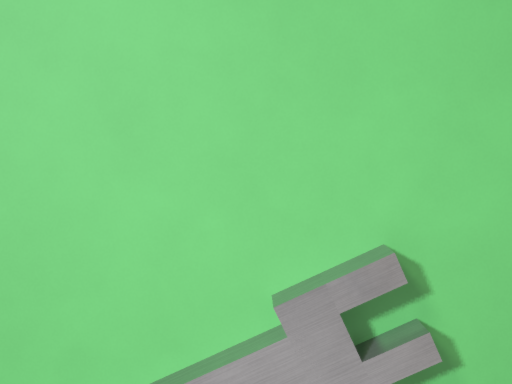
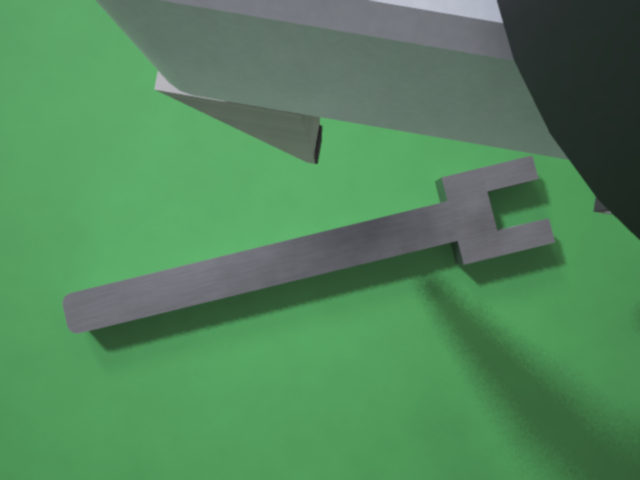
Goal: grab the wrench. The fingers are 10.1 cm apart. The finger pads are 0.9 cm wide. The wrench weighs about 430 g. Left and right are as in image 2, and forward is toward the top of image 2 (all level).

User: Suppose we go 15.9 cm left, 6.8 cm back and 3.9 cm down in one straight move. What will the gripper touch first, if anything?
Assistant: Nothing
